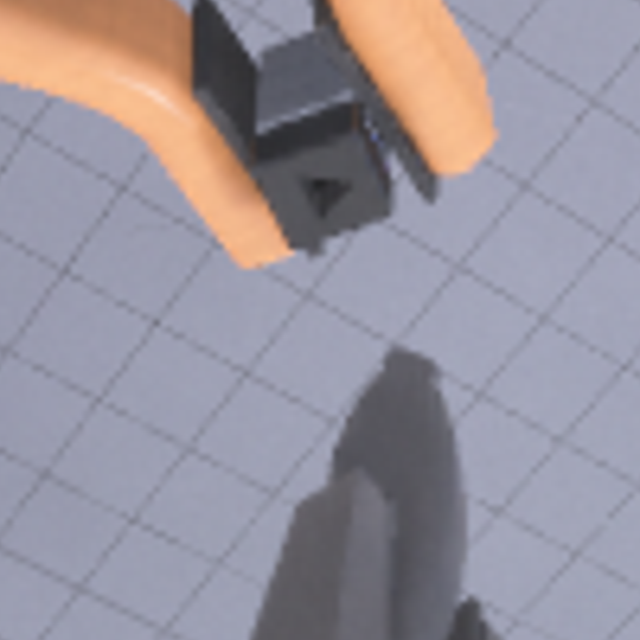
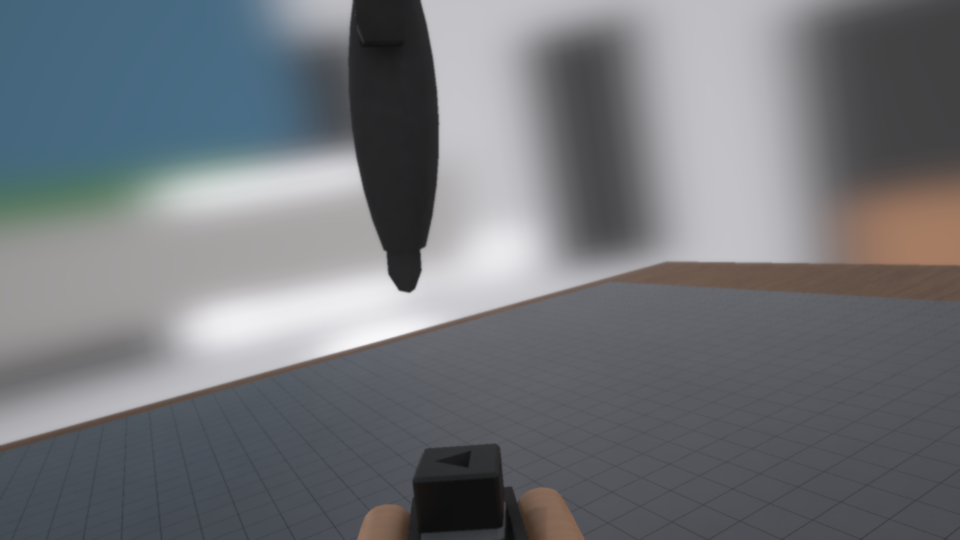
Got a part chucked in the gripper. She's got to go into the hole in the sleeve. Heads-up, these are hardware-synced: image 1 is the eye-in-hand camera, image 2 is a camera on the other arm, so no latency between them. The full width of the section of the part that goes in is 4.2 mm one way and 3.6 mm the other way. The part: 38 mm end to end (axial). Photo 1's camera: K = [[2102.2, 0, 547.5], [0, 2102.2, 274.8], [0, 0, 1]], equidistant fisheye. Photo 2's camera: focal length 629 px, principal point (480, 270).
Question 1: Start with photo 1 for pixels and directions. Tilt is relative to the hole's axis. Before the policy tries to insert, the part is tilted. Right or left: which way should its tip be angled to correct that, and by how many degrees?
Left, 4.4 degrees
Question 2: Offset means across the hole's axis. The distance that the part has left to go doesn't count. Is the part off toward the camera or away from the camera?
away from the camera
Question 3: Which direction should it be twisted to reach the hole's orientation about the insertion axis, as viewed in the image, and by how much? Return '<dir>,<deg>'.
counterclockwise,10.7
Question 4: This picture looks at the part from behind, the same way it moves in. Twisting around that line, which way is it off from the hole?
Clockwise.
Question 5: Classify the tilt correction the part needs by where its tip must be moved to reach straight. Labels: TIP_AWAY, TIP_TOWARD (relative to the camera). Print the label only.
TIP_TOWARD
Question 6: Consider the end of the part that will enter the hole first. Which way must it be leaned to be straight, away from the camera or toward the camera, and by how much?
Toward the camera, 3.3°
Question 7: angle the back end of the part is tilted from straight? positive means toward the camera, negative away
+3.3°
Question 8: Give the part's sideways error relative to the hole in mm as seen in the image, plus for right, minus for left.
+6.3 mm
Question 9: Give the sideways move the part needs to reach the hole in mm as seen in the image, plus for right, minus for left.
-6.3 mm
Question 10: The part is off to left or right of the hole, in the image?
Right
